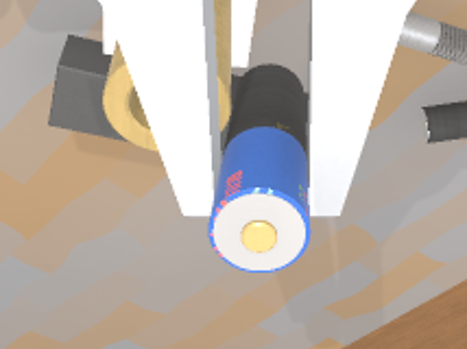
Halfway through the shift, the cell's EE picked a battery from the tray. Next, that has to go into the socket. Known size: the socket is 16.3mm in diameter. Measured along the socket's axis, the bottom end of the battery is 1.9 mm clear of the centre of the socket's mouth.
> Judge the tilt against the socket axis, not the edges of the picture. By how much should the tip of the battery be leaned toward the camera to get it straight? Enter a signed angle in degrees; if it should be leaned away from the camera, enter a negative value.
15°
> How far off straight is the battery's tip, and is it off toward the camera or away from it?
15°, away from the camera
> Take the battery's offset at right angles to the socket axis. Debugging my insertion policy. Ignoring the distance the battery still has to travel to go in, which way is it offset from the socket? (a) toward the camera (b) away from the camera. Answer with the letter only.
a
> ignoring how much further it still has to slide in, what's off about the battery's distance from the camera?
it's too close
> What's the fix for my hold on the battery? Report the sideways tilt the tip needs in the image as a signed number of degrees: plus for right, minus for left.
-5°
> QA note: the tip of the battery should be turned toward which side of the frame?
Left
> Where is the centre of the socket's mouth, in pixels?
(167, 107)
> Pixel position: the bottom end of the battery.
(270, 95)
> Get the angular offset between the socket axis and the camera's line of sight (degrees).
39
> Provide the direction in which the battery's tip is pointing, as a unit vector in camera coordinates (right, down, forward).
[-0.01, -0.43, 0.90]
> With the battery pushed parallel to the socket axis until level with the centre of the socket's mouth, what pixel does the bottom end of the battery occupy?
(269, 89)
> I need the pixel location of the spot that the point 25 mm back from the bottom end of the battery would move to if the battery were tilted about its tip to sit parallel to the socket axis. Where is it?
(276, 180)
